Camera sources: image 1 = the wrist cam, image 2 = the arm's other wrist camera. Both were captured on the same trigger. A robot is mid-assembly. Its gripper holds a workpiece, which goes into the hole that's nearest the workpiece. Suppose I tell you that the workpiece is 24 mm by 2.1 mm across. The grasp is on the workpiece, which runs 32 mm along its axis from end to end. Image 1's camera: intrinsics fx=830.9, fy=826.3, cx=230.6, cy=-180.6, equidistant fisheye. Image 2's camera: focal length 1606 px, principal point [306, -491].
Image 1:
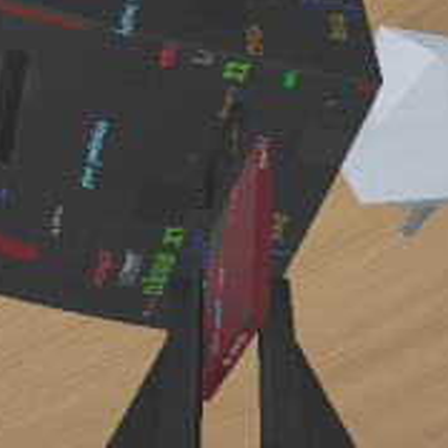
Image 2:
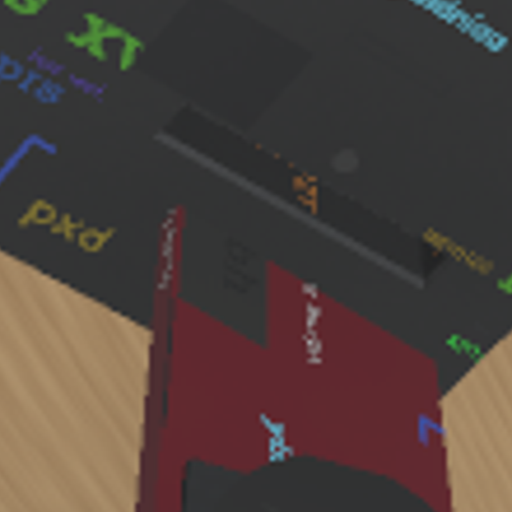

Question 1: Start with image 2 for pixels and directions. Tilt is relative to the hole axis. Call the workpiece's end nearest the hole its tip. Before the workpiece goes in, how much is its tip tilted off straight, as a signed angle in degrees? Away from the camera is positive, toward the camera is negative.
+2.8°
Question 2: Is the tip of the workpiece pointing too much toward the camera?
No
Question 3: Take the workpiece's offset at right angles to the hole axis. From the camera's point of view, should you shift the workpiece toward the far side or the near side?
The near side
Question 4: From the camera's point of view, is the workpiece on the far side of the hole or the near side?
The far side
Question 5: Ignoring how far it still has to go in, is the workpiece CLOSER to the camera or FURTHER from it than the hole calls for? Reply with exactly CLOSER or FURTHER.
FURTHER
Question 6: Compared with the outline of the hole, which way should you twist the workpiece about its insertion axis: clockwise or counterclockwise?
Twist it counterclockwise.
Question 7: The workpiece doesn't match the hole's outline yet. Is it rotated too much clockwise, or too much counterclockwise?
It's rotated too much clockwise.
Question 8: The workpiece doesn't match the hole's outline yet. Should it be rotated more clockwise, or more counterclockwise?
It should be rotated more counterclockwise.
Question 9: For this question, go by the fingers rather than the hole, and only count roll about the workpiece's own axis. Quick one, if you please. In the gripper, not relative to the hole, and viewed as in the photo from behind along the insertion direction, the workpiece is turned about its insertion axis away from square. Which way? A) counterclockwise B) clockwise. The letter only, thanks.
B
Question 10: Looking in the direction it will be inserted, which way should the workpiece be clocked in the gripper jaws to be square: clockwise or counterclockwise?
Counterclockwise
